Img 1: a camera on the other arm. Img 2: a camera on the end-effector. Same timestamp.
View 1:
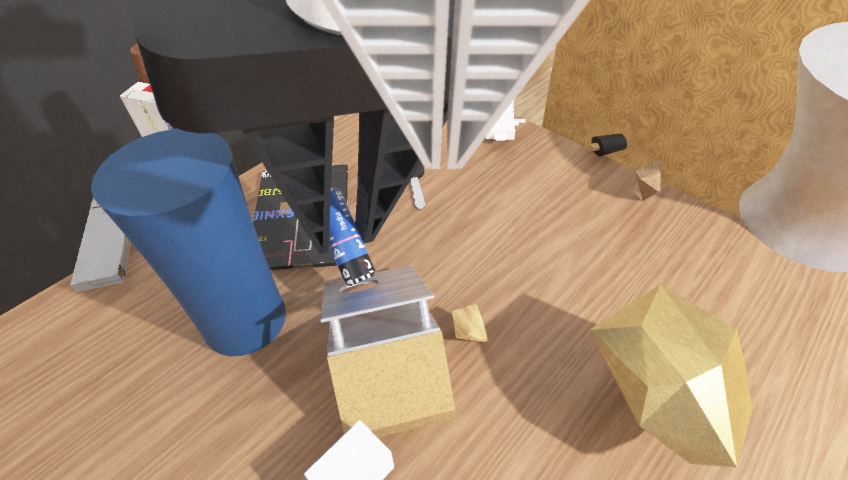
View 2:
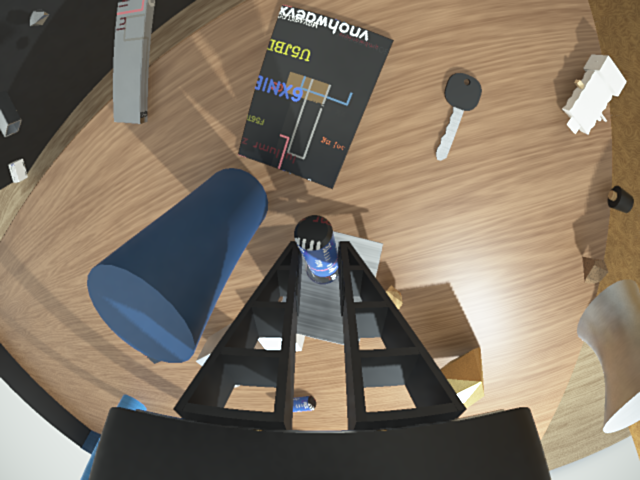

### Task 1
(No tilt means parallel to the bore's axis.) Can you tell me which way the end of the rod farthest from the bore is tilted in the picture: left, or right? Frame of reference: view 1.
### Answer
Left
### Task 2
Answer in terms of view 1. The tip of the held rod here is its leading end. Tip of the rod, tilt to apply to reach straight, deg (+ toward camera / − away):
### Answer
-16°
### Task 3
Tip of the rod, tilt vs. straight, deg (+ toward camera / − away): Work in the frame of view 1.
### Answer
16°
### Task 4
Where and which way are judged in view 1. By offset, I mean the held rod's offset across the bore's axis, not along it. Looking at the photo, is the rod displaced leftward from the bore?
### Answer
No
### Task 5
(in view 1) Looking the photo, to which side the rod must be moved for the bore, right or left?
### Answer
Left
